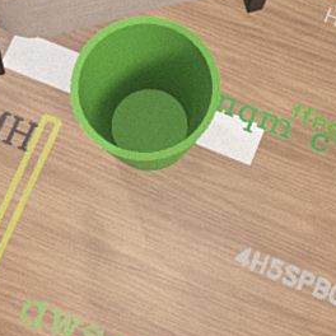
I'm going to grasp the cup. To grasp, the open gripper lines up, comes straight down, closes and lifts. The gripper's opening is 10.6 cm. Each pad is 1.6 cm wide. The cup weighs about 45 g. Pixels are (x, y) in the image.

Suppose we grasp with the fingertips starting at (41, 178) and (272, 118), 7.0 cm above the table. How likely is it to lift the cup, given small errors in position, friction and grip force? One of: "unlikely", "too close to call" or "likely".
unlikely
